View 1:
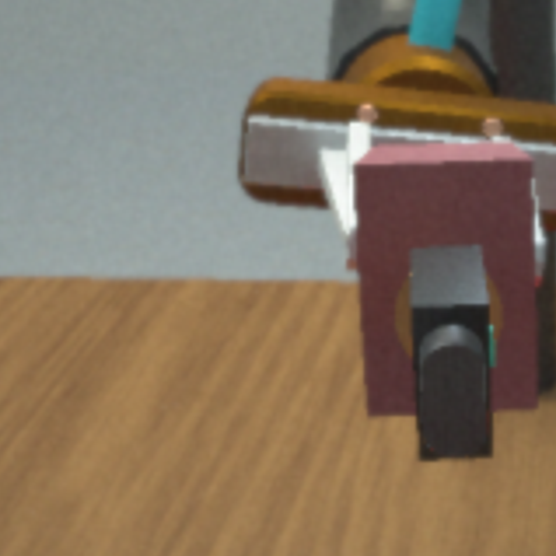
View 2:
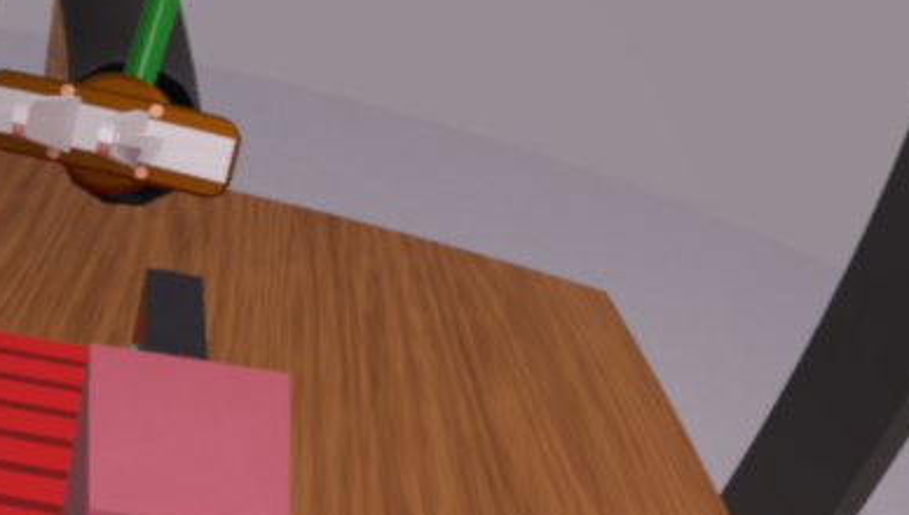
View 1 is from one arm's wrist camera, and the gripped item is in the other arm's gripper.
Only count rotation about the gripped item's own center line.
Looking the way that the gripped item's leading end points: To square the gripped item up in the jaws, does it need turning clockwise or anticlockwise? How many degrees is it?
8° anticlockwise

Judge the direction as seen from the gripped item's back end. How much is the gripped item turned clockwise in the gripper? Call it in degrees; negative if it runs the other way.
8

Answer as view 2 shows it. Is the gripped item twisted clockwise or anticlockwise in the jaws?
Clockwise

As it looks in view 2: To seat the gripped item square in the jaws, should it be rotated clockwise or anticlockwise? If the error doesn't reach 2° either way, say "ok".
Anticlockwise
